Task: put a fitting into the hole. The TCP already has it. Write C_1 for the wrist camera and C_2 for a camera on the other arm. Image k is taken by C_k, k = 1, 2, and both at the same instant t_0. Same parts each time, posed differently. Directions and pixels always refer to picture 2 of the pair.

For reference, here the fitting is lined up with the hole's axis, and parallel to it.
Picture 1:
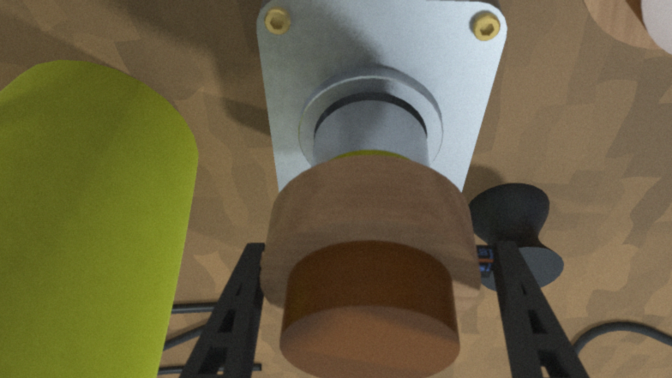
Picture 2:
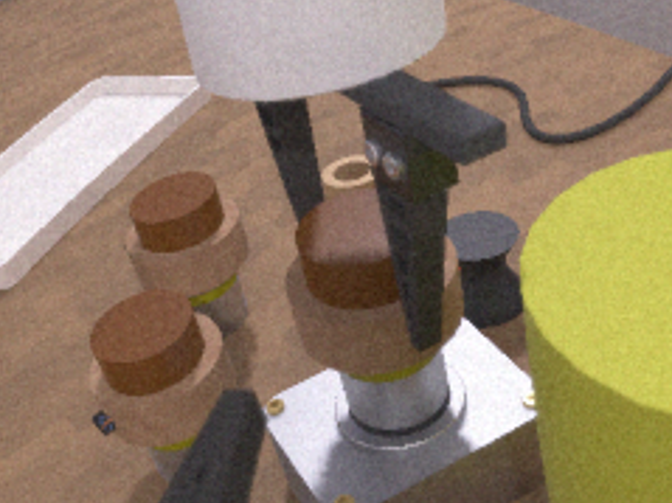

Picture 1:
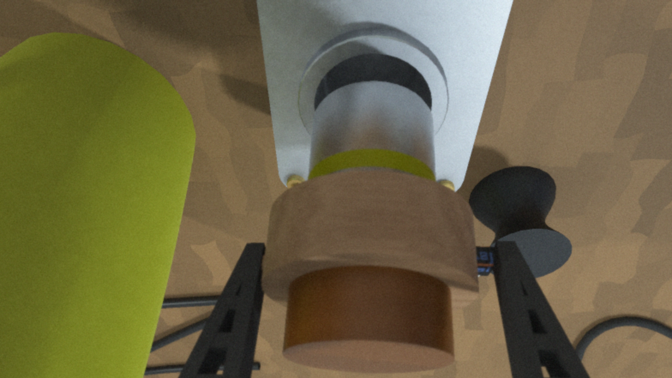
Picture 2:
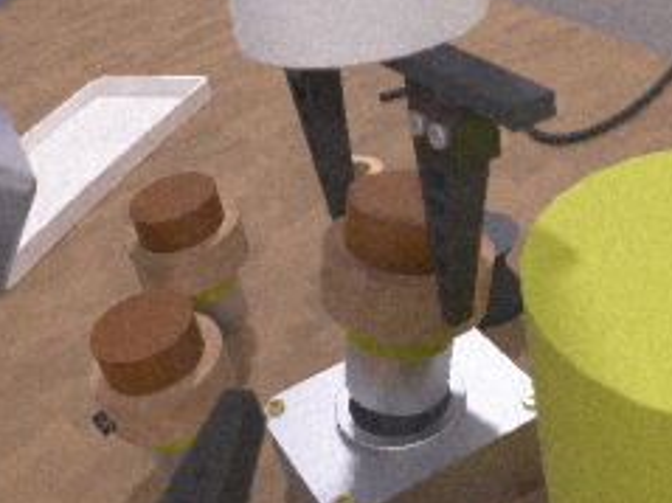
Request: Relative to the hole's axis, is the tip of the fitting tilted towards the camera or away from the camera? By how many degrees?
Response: towards, 5 degrees

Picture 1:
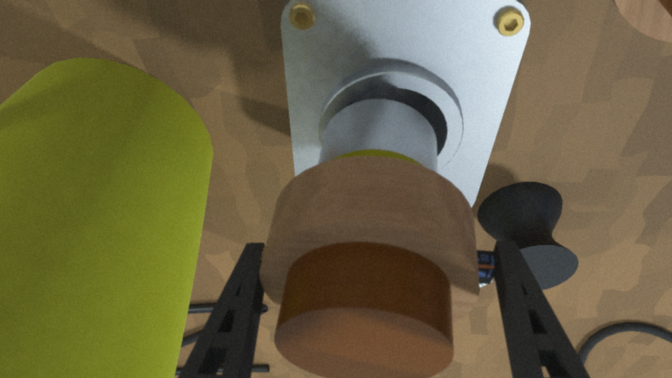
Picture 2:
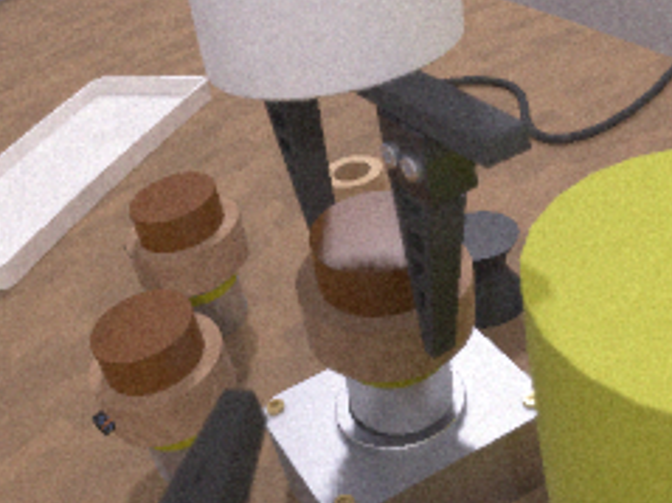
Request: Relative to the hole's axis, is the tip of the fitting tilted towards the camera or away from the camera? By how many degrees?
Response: away, 3 degrees

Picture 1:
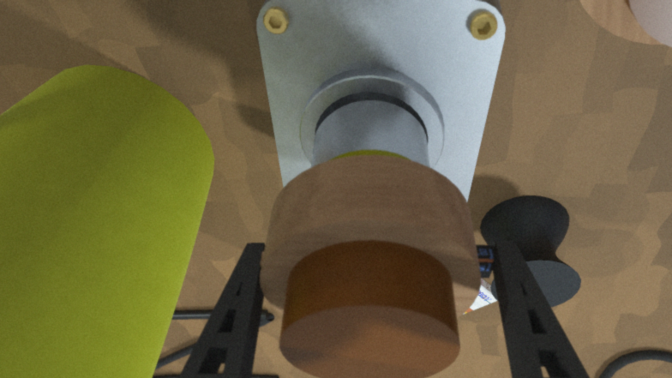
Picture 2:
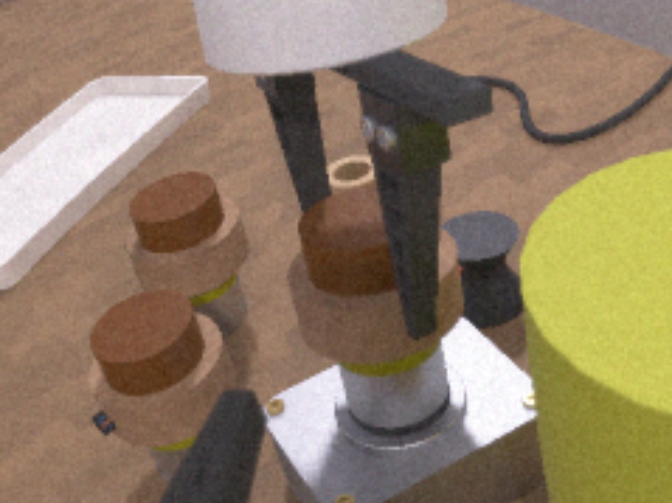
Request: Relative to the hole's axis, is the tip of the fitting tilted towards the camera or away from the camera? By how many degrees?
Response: towards, 5 degrees

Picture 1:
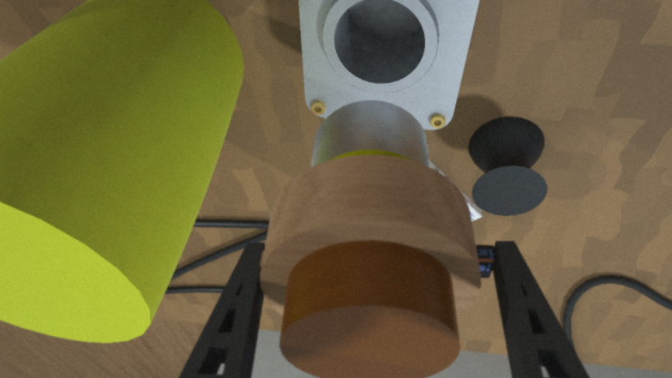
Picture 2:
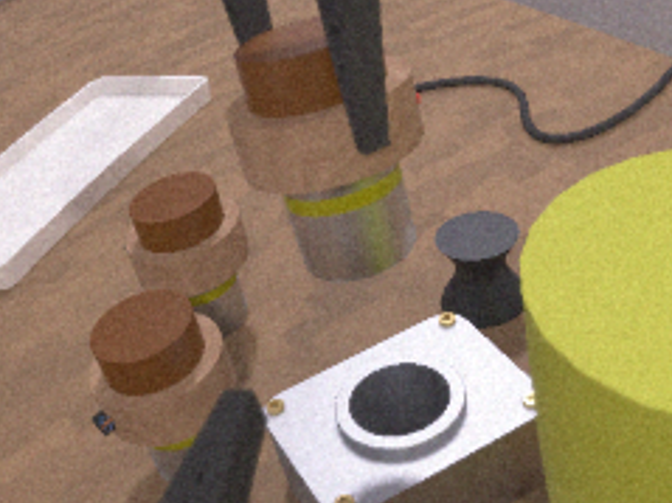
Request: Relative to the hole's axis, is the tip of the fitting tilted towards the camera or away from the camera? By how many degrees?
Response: towards, 7 degrees
